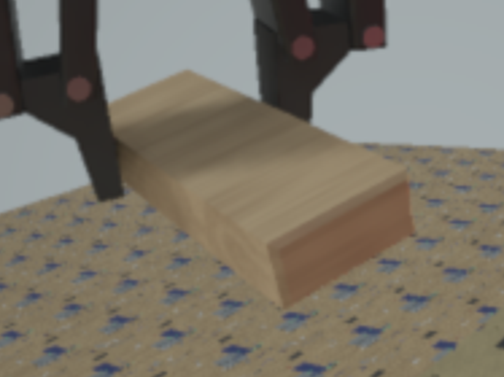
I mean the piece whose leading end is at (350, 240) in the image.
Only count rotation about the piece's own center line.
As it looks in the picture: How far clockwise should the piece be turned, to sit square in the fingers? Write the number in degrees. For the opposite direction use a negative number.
7

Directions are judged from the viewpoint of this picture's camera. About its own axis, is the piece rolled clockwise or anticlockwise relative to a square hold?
Anticlockwise

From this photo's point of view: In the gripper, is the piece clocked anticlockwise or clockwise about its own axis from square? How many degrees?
Anticlockwise, 7°
